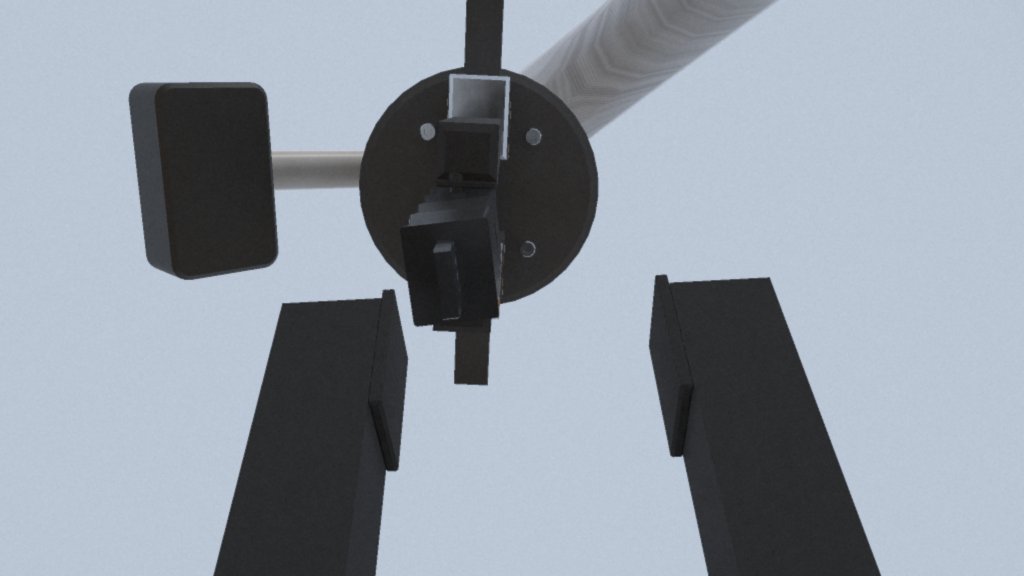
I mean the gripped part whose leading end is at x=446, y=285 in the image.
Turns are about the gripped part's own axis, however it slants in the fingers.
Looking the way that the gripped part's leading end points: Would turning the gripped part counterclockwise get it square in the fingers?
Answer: yes
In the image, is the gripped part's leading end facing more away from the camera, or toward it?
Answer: toward
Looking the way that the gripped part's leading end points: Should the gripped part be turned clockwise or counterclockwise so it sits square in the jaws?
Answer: counterclockwise
